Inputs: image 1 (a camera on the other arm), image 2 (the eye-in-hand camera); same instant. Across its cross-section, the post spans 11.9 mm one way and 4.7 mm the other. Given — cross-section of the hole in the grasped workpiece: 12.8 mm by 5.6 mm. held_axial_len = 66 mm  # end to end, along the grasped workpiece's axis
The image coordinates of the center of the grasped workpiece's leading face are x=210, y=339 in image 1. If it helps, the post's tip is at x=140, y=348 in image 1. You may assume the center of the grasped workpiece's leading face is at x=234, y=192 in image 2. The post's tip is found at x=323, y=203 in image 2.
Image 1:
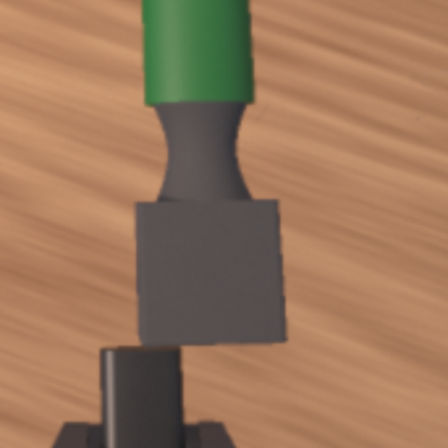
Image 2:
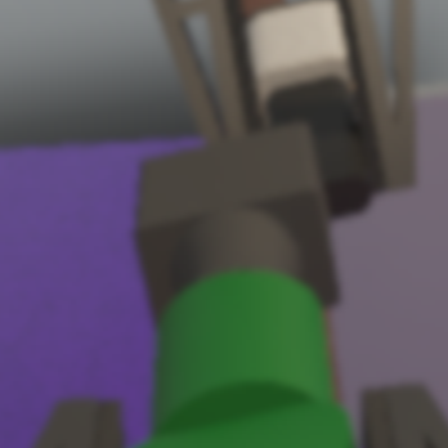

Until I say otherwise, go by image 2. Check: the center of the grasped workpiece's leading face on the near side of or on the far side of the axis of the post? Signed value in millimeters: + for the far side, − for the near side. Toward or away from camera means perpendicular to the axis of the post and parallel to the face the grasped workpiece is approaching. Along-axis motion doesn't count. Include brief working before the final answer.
Image 2: leading end at x=234, y=192, post at x=323, y=203
Image 1: leading end at x=210, y=339, post at x=140, y=348
Let g be the gap along the axis, d the offset away from image 2's camera, and s the offset to the right in image 2
s ≈ -10.2 mm
In image 2 it looks -2.6 mm out along the axis: 0.4 g + 0.91 d + 0.05 s = -2.6
In image 1 it looks 1.0 mm out along the axis: 0.99 g + 0.13 d + 0.01 s = 1.0
Solving: g = 1.5 mm, d = -3.0 mm
=> -3.0
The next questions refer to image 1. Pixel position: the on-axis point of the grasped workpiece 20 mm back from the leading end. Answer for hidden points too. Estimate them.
x=203, y=191
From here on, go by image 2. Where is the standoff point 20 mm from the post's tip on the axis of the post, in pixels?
x=335, y=285
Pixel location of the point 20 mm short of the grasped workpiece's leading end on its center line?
x=237, y=274
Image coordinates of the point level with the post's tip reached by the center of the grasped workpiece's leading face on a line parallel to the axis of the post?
x=234, y=186
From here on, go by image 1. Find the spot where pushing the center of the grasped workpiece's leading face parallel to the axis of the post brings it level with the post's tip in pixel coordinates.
x=210, y=350
